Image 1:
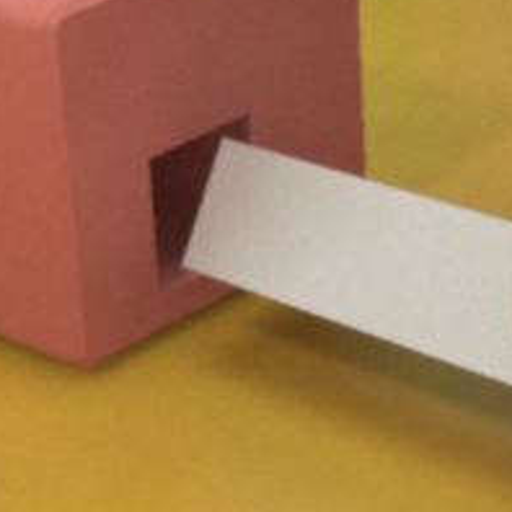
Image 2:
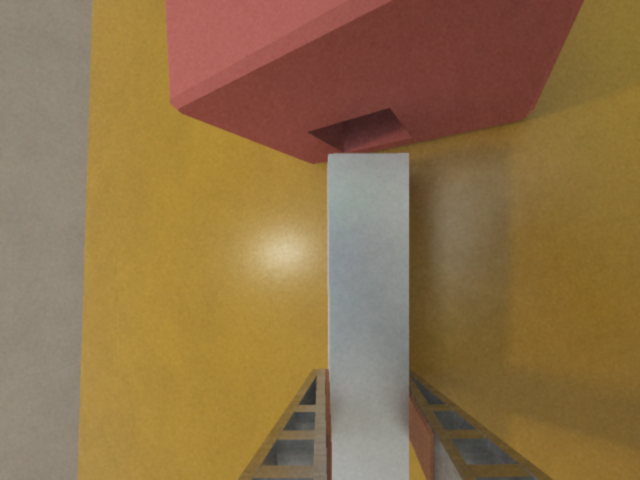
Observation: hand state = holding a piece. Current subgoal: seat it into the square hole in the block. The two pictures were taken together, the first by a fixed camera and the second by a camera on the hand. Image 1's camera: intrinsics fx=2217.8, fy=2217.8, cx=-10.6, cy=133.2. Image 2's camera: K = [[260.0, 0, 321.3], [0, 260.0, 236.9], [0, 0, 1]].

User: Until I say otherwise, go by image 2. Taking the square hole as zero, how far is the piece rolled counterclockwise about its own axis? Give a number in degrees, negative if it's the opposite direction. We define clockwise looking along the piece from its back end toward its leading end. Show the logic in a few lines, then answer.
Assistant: Across its leading end, its midline runs from (327, 164) to (397, 163)
Matched to the square hole, that would run from (331, 168) to (397, 158)
So it's rolled about 31° clockwise
Answer: -31
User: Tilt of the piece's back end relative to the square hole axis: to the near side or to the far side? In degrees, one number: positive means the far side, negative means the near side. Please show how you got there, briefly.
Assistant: If it were straight, the piece would be seen about 75° from end-on
It's seen about 76° from end-on
Its back end leans 76 - 75 = 1° to the far side, so its leading end points to the near side
Answer: 1
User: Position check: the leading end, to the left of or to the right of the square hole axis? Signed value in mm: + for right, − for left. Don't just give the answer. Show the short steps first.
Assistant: Leading end at (362, 163), square hole at (362, 135)
Gap along the axis ≈ 10.0 mm
Pushed straight in, it lands at (361, 134)
Its miss has a component of 0.7 px left
Scale that way ≈ 2.93 px/mm
Offset = 0.7 / 2.93 = 0.2 mm
Answer: -0.2
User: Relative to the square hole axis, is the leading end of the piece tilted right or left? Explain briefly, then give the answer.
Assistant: Leading end at (362, 163)
50 mm back along its center line: (362, 307)
If it were straight, that would be at (368, 307)
The difference has a component of 5.4 px left
At about 2.9 px/mm, that's 5.4 / 2.9 = 1.9 mm
Its back end leans asin(1.9 / 50) = 2° that way, so its leading end points right
Answer: right
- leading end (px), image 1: (244, 214)
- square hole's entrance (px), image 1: (204, 203)
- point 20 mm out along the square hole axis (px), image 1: (286, 228)
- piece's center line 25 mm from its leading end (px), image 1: (348, 248)
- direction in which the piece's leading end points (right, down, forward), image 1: [-0.65, -0.21, 0.73]
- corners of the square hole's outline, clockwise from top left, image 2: (306, 132), (389, 107), (412, 137), (343, 153)
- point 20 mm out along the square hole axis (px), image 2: (364, 192)
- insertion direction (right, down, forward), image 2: [-0.04, -1.00, -0.01]
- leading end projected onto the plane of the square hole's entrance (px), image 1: (204, 202)
